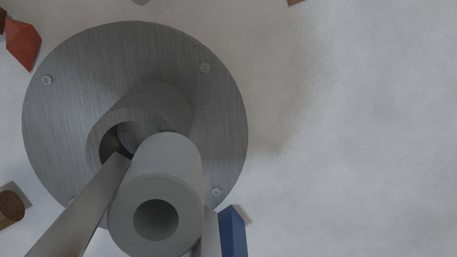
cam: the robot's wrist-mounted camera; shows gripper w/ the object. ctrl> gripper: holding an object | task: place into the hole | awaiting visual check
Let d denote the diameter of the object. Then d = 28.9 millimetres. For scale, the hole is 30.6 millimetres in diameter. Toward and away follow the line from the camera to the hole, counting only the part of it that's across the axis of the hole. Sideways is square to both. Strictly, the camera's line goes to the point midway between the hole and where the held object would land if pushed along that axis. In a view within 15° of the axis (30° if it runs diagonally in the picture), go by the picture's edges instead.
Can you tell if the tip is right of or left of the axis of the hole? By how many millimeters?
Right, 15 mm
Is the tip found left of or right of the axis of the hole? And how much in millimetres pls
Right, 15 mm
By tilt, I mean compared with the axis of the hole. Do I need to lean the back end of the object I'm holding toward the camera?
No.
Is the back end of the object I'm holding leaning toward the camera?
Yes.
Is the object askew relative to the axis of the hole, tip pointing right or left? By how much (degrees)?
Left, 1°
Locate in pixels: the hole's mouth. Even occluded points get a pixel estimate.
[134, 154]
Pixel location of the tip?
[167, 164]
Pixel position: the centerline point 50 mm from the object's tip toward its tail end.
[157, 215]
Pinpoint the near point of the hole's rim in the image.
[147, 123]
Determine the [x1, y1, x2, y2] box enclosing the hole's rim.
[98, 120, 170, 186]
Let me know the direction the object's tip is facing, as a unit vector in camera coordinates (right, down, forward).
[-0.08, -0.21, 0.97]
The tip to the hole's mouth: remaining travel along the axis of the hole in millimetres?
3 mm
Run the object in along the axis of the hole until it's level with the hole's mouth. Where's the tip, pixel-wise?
[168, 162]
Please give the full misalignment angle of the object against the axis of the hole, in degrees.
7°
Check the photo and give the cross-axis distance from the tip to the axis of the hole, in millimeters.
15 mm
